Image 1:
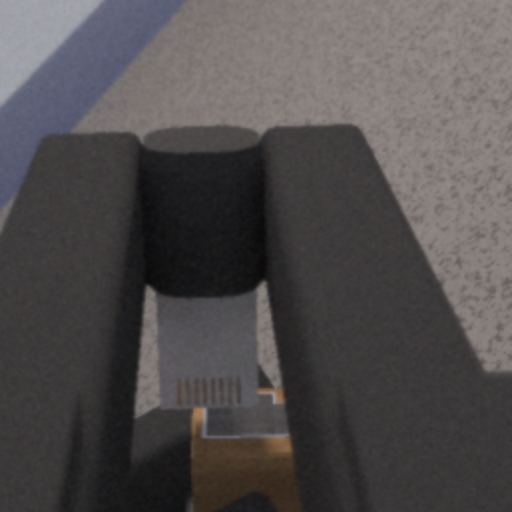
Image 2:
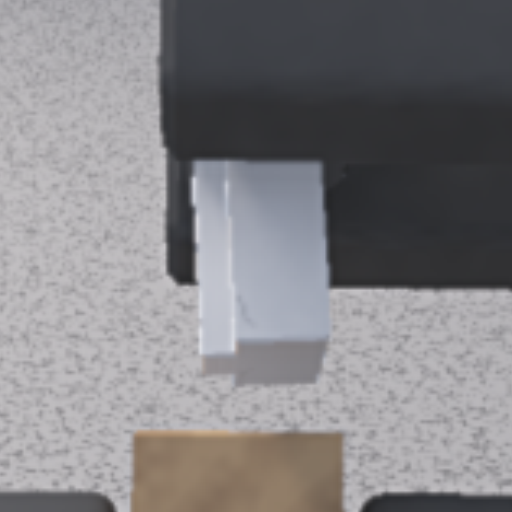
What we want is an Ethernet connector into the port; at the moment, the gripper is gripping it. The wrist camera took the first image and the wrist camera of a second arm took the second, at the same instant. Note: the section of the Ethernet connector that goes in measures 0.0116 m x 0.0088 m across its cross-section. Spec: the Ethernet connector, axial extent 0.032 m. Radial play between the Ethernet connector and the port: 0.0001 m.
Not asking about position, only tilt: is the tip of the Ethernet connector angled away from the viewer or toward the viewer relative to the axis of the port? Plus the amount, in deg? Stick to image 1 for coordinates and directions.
toward, 3 degrees
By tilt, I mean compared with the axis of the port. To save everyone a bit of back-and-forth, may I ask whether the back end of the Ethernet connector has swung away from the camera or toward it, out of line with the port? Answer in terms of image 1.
Away
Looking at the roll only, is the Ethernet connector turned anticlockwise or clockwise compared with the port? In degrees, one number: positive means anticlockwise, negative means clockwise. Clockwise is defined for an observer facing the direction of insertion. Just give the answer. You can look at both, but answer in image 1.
1
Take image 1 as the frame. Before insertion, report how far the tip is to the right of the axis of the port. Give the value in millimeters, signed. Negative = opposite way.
-5.4
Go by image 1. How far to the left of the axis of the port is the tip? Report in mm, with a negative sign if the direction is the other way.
5.4
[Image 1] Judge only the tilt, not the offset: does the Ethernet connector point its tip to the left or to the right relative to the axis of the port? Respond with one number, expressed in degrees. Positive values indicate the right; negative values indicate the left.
0
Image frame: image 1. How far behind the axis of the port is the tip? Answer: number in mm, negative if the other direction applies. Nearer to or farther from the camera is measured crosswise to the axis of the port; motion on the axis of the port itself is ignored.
-2.9
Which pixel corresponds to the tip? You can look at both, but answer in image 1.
[209, 395]
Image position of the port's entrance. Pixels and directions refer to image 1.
[253, 419]
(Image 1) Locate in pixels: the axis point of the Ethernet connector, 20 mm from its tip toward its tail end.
[204, 238]
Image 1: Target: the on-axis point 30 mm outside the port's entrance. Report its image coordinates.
[248, 193]
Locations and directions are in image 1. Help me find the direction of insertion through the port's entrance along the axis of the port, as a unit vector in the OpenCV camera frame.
[0.03, 0.96, 0.27]
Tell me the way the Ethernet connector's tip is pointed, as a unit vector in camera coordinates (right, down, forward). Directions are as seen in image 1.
[0.03, 0.98, 0.22]
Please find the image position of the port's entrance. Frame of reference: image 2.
[238, 454]
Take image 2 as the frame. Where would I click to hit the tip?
[279, 364]
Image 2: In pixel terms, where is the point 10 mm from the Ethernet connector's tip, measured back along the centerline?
[272, 231]
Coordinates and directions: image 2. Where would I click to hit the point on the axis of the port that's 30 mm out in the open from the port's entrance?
[240, 76]
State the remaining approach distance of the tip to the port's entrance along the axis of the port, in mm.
5.3 mm
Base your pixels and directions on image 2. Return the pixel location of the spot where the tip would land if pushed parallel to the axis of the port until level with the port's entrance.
[279, 437]
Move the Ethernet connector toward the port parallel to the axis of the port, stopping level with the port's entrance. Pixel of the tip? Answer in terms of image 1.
[210, 433]
